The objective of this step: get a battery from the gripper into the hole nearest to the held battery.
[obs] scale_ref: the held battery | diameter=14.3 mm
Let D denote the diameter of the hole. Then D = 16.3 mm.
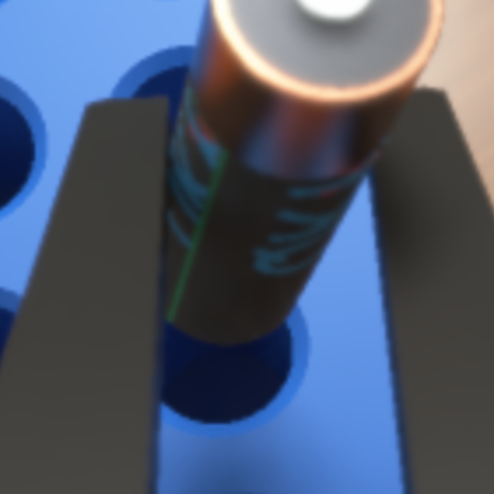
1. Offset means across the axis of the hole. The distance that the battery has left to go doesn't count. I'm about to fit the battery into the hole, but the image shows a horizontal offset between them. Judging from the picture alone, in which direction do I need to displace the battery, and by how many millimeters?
Left, 1.8 mm.
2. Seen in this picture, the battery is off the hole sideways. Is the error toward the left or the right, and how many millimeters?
Toward the right, 1.8 mm
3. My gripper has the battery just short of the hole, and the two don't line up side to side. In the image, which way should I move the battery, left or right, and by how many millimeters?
Left, 1.8 mm
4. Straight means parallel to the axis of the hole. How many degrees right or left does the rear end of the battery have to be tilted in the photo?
9.4° left.
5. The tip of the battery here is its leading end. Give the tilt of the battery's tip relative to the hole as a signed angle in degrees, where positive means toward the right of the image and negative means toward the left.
-9.4°
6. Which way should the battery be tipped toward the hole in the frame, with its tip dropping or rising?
rising
